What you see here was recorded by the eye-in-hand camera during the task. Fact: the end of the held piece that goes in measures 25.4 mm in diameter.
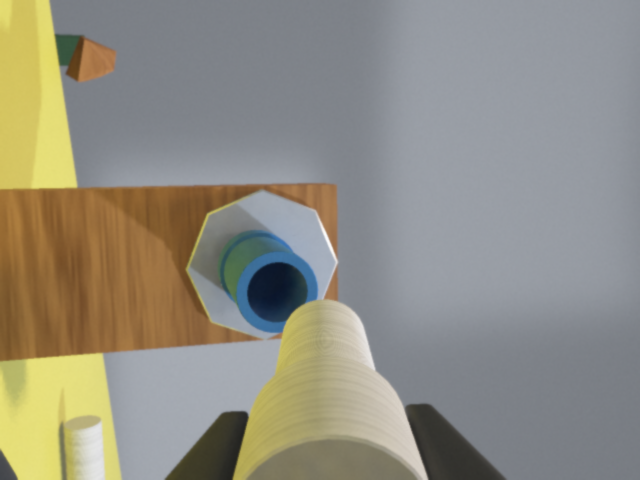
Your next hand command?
Swing the held piece's rear end 14° right, pivoting on its leading end. Move the held piece 0.0013 m left. Then guide it straight in.
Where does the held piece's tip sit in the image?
[323, 340]
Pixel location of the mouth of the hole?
[277, 292]
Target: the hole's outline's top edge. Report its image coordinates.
[277, 262]
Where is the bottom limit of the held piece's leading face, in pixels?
[323, 379]
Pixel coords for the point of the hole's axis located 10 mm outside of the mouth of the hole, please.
[282, 297]
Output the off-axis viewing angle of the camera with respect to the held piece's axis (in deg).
17°
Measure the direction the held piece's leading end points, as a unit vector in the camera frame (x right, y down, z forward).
[-0.01, -0.13, 0.99]
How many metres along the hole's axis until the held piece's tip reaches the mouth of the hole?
0.0712 m
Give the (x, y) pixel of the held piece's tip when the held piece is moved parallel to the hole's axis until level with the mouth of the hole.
[280, 292]
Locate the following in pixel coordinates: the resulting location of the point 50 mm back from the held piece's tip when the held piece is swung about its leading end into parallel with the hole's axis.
[379, 401]
